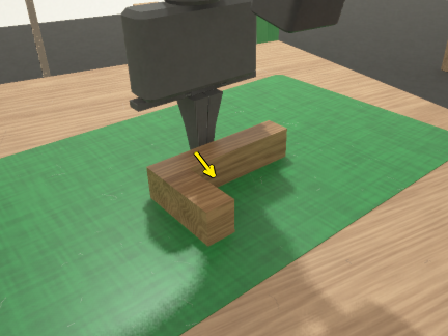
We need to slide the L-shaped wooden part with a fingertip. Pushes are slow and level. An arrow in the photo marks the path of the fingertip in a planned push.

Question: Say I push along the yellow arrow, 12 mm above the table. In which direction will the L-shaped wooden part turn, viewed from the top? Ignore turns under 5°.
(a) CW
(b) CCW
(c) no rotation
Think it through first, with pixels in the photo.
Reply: The push goes from [196, 153] to [213, 175].
In the photo, it goes mostly down.
The center of mass is at [216, 172].
The push's line passes through the center of mass.
Pushing down, through the center of mass, slides it with almost no turn.
Answer: c
